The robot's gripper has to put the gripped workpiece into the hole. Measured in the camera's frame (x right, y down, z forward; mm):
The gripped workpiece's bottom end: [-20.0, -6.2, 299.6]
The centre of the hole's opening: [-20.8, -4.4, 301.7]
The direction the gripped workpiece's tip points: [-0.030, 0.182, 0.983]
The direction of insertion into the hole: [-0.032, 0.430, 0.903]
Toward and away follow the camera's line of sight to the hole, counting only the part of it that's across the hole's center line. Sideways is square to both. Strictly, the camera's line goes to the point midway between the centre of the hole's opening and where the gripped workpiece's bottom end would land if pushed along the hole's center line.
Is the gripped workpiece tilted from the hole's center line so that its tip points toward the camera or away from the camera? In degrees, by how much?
away, 15°
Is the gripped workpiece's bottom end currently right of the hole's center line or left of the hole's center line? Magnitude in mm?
right, 0.8 mm
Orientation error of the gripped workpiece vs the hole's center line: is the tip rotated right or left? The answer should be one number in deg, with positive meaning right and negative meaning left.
1
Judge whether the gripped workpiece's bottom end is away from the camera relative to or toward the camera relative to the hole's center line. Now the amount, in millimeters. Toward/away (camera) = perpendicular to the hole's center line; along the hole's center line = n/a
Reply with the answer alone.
away, 0.6 mm
